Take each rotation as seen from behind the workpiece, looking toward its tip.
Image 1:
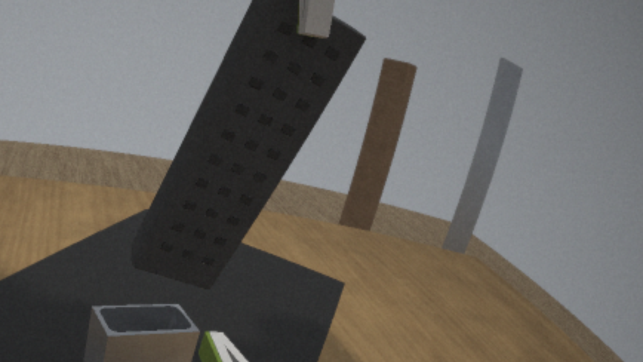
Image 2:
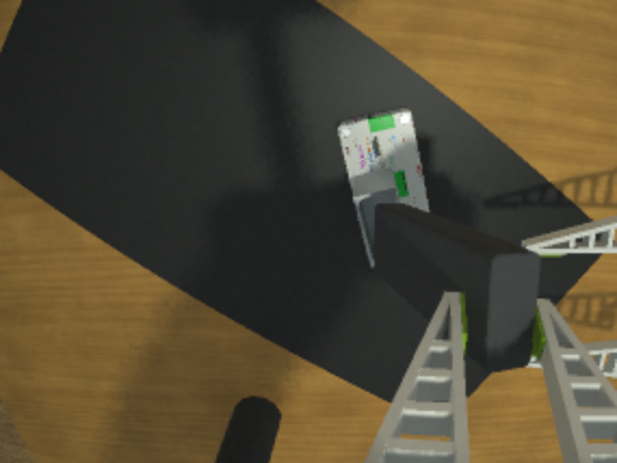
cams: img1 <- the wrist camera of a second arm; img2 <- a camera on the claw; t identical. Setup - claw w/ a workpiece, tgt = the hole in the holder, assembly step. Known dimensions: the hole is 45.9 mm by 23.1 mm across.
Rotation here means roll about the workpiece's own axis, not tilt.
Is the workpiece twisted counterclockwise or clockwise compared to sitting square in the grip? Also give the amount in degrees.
3° counterclockwise
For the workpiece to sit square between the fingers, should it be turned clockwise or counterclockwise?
Clockwise
